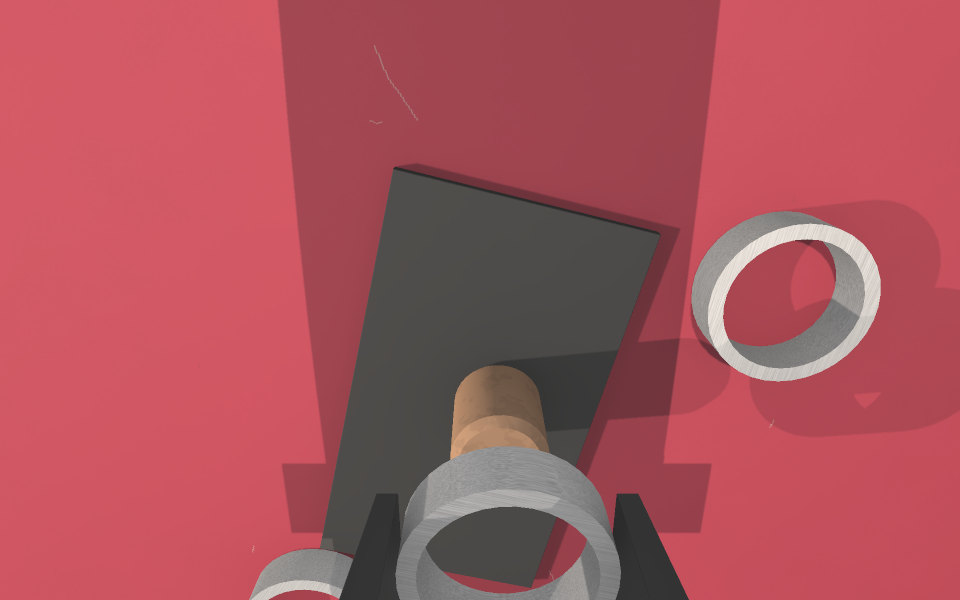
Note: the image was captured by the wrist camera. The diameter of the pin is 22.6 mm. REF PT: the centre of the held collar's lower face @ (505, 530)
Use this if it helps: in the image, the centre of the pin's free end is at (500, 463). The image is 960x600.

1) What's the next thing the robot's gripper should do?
It's lined up and straight, so slide it straight on.

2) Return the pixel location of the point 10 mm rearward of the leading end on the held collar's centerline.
(507, 570)

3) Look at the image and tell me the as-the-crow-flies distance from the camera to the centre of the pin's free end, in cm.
14.1 cm

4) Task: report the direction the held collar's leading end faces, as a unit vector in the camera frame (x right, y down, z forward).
[0.00, -0.37, 0.93]

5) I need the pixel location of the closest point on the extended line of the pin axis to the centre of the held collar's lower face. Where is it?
(503, 524)

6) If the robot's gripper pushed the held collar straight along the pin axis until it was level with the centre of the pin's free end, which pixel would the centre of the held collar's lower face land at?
(502, 468)

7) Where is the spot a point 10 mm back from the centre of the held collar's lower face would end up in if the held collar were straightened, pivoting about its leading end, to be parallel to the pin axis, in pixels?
(507, 570)
